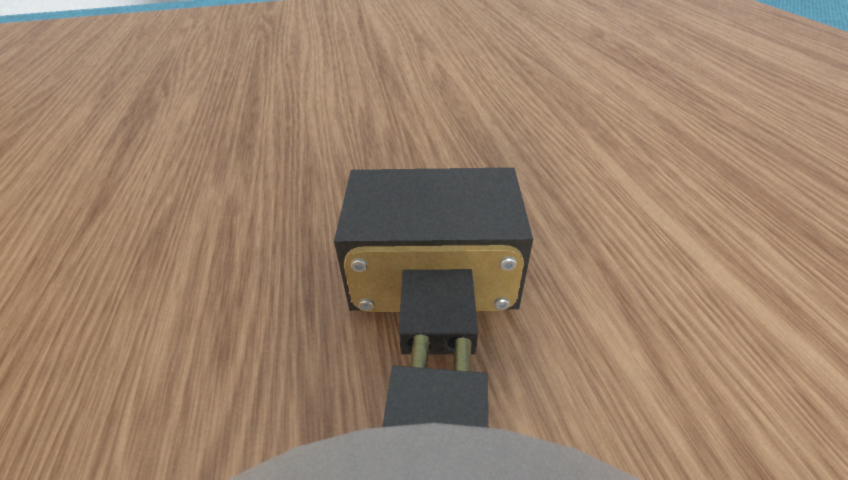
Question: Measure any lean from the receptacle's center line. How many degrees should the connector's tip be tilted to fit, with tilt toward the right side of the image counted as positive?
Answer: -5.0°

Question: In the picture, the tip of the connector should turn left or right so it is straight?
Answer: left

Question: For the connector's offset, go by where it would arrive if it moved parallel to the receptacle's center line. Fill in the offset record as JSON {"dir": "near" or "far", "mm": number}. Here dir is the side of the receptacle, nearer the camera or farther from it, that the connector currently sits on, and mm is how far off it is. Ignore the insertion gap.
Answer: {"dir": "near", "mm": 6.1}

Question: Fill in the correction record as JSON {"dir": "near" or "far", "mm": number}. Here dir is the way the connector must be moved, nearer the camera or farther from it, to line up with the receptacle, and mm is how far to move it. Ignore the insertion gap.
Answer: {"dir": "far", "mm": 6.1}

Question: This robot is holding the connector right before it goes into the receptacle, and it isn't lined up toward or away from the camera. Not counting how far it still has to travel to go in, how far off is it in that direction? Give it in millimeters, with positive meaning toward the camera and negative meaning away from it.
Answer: +6.1 mm

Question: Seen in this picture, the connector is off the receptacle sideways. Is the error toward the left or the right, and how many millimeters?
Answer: Toward the right, 1.2 mm

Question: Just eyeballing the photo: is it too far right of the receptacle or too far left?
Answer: It's too far right.

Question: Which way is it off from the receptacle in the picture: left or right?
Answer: Right

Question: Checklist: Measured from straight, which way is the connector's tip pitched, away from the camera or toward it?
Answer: The tip is pitched 3.9° toward the camera.

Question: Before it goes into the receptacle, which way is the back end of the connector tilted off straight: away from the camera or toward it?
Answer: The back end is tilted 3.9° away from the camera.

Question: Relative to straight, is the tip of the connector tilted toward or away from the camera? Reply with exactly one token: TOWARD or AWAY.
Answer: TOWARD
